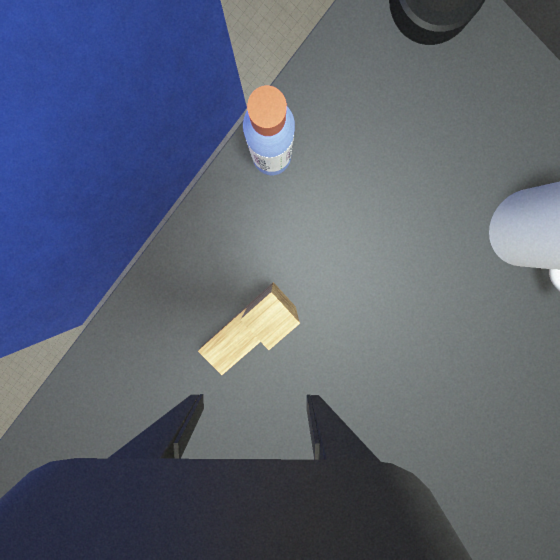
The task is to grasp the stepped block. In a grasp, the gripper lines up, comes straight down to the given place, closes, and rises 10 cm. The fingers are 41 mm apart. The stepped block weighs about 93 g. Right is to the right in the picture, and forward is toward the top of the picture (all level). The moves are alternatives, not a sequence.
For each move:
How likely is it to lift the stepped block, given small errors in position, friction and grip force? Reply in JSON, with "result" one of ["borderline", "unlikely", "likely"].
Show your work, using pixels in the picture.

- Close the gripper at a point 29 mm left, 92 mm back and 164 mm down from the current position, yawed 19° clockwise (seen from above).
Open fingertips: (226, 382) and (262, 394)
Their height above the table: 39 mm
Way in: clear.
Between the pads: nothing. They close 58 mm to the side of it.
Answer: {"result": "unlikely"}

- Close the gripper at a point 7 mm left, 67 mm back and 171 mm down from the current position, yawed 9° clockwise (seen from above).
Open fingertips: (246, 360) and (283, 365)
Their height above the table: 32 mm
Way in: clear.
Between the pads: nothing. They close 27 mm to the side of it.
Answer: {"result": "unlikely"}
